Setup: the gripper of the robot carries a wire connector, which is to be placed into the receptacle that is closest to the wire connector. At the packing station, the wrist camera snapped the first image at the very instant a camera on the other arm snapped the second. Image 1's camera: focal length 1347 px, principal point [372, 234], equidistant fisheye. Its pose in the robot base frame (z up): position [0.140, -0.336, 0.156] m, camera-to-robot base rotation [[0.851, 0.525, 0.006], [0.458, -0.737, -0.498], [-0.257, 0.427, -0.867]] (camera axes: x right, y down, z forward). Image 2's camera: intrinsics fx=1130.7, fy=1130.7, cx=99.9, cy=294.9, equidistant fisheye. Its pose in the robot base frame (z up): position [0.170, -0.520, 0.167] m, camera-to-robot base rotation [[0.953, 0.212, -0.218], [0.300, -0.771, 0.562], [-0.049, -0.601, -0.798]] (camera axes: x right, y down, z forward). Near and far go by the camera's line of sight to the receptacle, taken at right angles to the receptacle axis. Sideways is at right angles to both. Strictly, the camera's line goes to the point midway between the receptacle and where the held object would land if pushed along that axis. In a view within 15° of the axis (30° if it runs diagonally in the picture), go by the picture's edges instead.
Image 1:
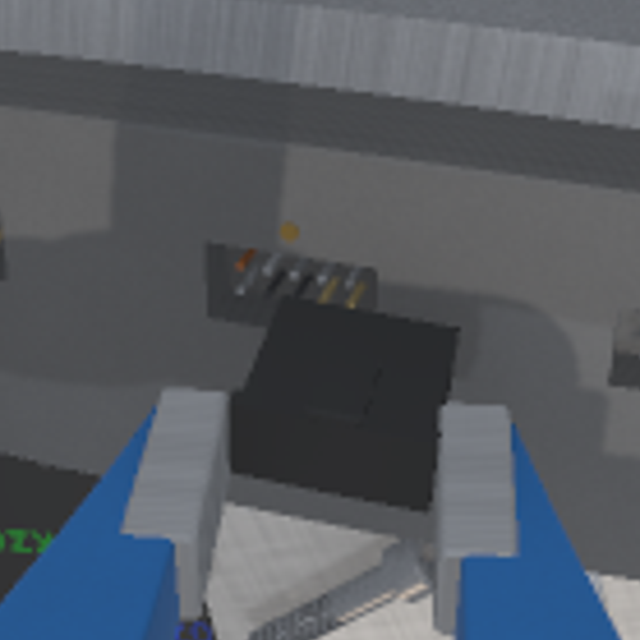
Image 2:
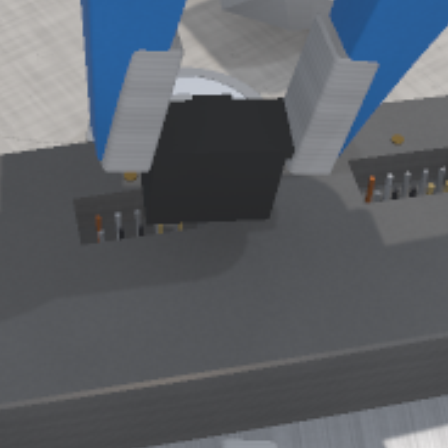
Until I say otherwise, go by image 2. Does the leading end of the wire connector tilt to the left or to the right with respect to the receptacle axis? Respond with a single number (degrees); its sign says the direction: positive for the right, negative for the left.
-5
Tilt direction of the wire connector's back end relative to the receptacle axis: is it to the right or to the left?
right
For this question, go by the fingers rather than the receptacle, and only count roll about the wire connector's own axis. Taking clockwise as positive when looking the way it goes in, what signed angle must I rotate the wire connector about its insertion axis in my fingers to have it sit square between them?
-3°
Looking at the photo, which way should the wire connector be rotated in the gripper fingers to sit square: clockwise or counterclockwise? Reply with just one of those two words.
counterclockwise
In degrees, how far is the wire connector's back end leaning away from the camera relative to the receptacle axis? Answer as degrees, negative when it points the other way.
-7
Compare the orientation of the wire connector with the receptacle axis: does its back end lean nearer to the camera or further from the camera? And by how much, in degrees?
7 degrees nearer
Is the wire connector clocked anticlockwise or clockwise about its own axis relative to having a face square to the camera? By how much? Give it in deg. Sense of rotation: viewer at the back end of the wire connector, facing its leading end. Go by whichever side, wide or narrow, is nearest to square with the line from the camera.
16 degrees anticlockwise
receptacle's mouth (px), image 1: [289, 294]
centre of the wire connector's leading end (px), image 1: [368, 342]
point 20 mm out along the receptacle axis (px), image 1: [222, 394]
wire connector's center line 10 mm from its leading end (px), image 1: [346, 406]
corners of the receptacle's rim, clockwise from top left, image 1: [204, 241], [378, 269], [374, 346], [206, 318]
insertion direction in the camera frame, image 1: [0.26, -0.43, 0.87]
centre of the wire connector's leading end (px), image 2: [204, 199]
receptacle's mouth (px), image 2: [138, 212]
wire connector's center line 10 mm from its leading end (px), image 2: [212, 158]
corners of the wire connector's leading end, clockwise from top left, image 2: [140, 177], [259, 173], [268, 220], [146, 226]
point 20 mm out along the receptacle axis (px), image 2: [135, 115]
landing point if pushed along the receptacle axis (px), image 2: [203, 213]
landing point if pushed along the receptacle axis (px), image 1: [376, 326]
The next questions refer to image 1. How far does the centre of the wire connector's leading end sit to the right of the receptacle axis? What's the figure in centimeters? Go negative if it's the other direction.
+0.95
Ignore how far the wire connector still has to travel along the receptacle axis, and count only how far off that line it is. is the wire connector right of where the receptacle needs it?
yes
